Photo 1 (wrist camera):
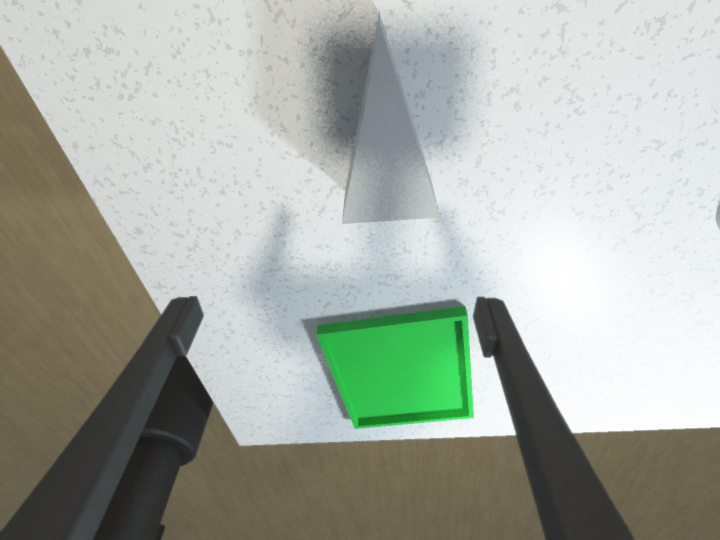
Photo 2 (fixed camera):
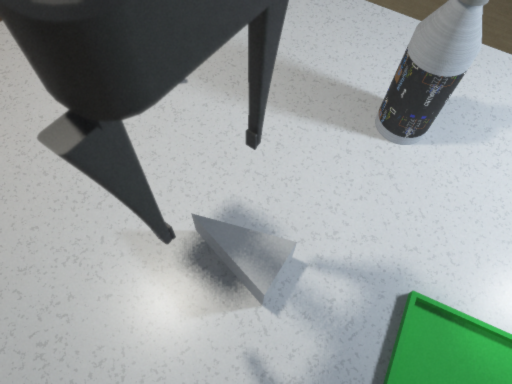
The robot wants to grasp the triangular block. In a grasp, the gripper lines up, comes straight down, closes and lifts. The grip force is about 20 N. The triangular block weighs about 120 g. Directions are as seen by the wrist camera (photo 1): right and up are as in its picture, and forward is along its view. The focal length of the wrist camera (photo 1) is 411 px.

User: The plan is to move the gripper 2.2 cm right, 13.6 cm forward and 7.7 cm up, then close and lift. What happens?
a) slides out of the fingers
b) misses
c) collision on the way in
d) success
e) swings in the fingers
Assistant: d

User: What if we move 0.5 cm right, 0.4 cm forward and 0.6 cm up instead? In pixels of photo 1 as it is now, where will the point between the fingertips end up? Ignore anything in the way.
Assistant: (355, 283)

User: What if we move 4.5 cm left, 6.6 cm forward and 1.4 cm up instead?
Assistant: (245, 262)

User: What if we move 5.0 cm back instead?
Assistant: (319, 331)

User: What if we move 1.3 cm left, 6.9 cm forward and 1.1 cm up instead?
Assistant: (317, 269)

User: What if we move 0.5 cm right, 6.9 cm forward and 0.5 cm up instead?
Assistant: (356, 280)

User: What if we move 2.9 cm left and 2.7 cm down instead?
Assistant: (237, 396)

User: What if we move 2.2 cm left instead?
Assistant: (261, 305)

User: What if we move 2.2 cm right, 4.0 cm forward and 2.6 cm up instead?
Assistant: (399, 229)
